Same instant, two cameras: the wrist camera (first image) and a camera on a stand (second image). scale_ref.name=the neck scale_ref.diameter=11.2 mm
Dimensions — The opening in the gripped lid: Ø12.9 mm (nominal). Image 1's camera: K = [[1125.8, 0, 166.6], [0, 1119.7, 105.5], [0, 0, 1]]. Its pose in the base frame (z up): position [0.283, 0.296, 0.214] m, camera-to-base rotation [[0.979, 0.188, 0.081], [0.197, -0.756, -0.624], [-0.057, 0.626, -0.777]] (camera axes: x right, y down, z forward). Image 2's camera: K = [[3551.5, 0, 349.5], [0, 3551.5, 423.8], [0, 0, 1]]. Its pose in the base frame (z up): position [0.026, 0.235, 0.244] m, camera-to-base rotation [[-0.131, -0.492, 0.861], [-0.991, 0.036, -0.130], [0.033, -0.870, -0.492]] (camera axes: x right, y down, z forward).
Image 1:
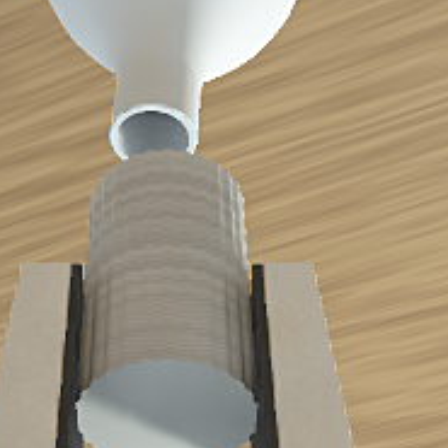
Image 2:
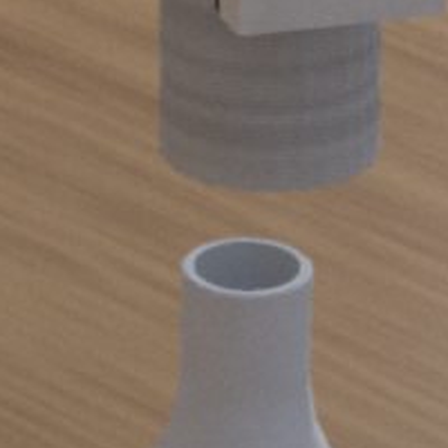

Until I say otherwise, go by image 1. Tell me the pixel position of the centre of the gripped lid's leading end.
(166, 206)
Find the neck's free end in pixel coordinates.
(153, 138)
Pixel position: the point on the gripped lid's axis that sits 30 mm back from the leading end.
(166, 414)
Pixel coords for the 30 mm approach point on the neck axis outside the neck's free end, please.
(134, 323)
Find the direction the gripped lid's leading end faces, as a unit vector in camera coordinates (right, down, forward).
[0.00, -0.63, 0.78]
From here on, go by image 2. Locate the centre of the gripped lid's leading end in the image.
(270, 150)
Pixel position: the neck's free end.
(246, 266)
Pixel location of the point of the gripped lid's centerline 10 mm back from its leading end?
(270, 38)
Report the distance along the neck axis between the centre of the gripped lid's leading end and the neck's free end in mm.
9.5 mm
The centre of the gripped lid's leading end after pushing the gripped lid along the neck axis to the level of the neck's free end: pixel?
(267, 250)
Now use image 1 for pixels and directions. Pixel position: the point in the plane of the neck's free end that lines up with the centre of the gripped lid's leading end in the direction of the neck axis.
(171, 154)
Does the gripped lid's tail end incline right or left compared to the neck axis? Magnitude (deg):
Right, 3 degrees
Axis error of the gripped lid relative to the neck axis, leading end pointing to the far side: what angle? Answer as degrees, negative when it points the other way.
0
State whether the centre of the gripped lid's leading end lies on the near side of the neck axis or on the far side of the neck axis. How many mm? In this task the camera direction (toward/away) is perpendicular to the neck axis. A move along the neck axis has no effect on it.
Far side, 2.4 mm
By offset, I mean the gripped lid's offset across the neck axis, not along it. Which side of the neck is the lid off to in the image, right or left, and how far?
Right, 2.5 mm
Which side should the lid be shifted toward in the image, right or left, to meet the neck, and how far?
Left, 2.5 mm
